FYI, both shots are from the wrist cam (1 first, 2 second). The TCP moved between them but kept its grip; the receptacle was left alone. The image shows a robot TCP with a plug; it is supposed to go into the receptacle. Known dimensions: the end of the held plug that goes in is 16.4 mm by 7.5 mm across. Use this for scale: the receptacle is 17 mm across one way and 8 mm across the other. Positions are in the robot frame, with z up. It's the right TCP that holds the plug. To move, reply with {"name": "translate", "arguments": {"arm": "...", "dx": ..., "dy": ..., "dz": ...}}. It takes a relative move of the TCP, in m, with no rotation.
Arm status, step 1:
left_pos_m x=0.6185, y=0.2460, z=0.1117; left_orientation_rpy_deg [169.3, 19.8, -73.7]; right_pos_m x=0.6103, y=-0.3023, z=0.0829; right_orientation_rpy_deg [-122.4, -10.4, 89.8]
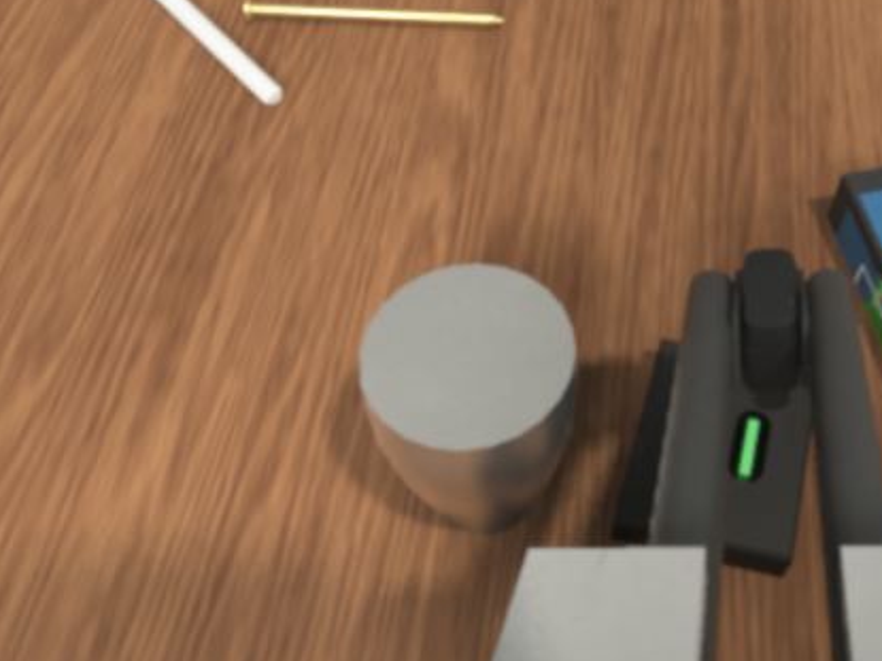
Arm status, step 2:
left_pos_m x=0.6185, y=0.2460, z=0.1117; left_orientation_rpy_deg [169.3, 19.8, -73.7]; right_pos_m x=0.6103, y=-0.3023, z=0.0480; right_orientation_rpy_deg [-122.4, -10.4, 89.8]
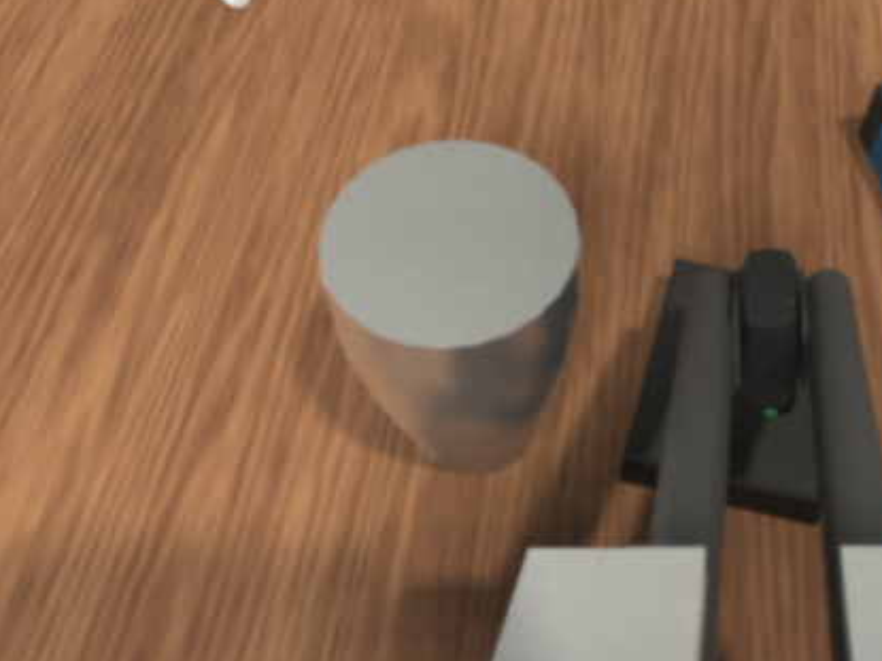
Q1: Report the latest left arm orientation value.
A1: [169.3, 19.8, -73.7]
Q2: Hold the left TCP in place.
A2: {"name": "translate", "arguments": {"arm": "left", "dx": 0.0000, "dy": 0.0000, "dz": 0.0000}}
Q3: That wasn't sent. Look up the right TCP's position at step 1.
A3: x=0.6103, y=-0.3023, z=0.0829
